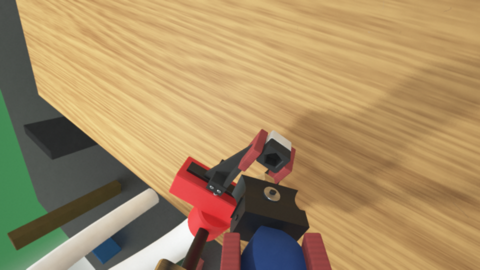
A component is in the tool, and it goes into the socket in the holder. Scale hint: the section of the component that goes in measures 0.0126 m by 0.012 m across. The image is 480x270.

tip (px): [263, 180]
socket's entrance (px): [272, 160]
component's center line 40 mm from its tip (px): [269, 242]
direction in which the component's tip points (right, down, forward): [0.02, -0.54, 0.84]
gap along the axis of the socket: 30.2 mm
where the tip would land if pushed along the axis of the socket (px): [269, 151]
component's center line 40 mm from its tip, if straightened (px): [251, 240]
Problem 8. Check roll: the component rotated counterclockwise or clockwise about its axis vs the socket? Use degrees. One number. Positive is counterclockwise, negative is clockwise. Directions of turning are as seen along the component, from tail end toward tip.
13
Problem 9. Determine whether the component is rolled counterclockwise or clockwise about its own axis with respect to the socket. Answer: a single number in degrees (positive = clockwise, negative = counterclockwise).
-13
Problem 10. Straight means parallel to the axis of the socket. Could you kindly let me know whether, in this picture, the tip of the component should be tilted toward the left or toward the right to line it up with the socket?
The tip should be tilted toward the right.
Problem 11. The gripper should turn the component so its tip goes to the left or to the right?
So the tip goes to the right.
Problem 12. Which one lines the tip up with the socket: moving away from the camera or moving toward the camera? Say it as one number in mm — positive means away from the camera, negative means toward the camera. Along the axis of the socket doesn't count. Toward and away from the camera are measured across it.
7.7
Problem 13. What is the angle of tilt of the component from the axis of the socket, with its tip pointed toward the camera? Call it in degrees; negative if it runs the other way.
-1
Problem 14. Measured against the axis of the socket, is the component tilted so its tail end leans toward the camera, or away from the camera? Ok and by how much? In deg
toward, 1°
